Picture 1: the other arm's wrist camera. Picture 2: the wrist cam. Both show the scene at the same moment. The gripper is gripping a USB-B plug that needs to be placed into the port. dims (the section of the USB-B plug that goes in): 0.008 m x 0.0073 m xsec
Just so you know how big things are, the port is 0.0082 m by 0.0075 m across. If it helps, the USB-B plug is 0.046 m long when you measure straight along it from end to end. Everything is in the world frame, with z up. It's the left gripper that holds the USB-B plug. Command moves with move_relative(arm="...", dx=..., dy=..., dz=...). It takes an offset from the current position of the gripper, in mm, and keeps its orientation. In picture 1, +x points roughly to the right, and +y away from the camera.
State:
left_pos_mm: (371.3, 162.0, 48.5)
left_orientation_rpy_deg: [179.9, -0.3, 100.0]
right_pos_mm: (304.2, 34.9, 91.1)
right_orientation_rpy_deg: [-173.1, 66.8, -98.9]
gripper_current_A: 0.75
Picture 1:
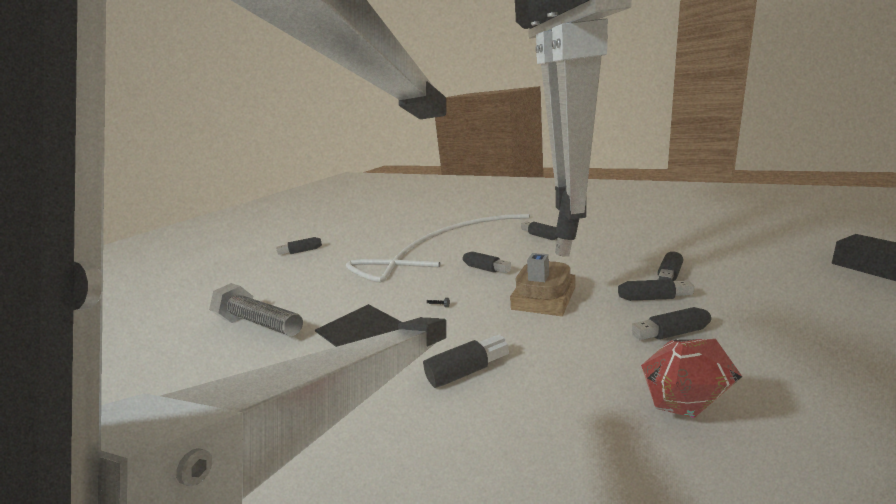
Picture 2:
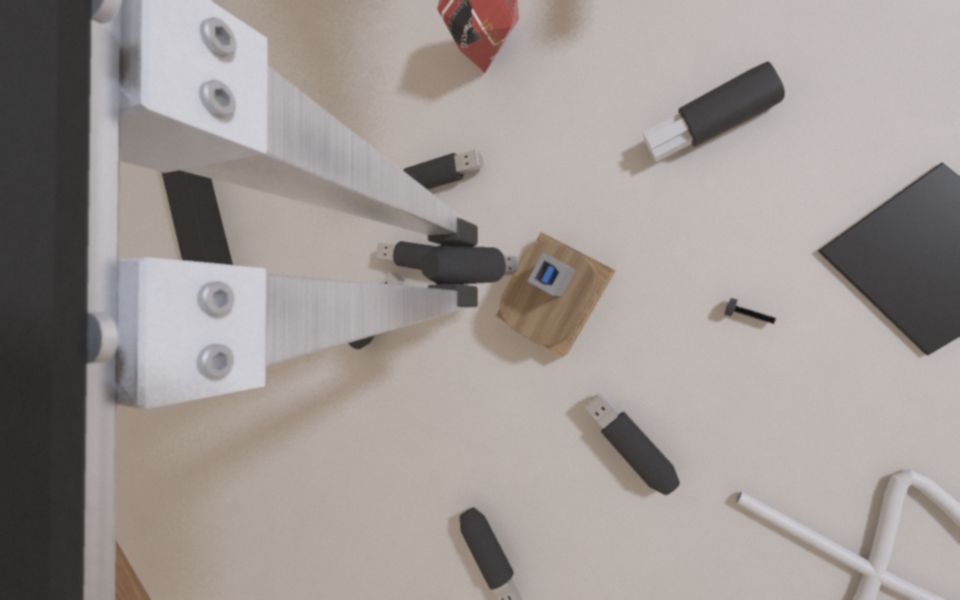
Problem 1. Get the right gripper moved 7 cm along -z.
move_relative(arm="right", dx=0.0, dy=0.0, dz=-70.0)
